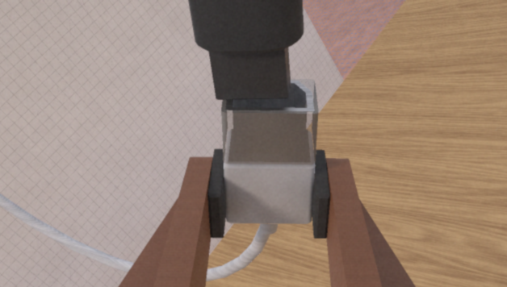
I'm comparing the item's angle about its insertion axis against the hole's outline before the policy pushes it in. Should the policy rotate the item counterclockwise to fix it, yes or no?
Yes.
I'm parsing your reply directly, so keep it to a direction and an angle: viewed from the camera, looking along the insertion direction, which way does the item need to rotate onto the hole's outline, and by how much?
counterclockwise 6°
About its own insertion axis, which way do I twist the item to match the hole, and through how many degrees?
Counterclockwise, through 6 degrees.
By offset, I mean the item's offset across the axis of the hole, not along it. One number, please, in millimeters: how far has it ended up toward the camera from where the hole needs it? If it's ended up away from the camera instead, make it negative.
-1 mm
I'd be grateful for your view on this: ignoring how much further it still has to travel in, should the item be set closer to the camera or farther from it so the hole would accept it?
closer
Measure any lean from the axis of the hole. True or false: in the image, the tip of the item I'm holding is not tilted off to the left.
True
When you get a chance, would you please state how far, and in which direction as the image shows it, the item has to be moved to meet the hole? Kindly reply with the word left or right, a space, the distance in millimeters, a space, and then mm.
right 2 mm
